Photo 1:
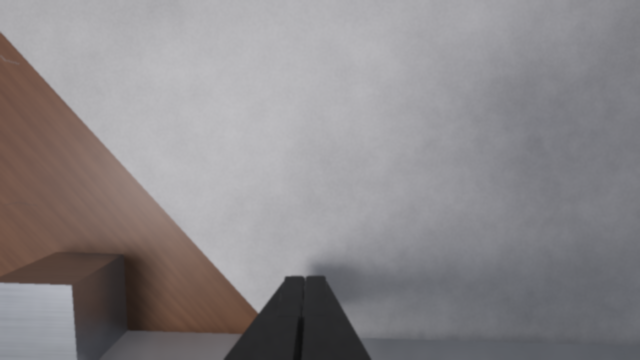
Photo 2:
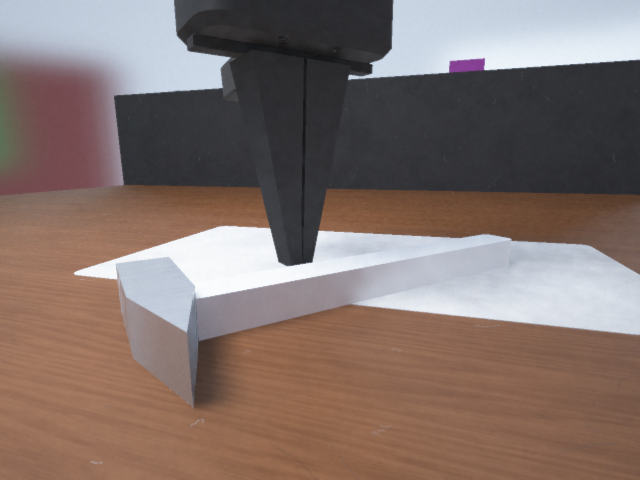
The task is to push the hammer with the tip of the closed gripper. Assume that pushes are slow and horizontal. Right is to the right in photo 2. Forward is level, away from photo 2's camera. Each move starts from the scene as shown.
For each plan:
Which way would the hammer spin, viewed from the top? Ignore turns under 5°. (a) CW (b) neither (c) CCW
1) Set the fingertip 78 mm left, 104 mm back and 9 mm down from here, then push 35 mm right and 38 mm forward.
b
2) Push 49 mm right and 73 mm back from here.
a
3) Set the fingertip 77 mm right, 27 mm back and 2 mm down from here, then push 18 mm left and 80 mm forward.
c
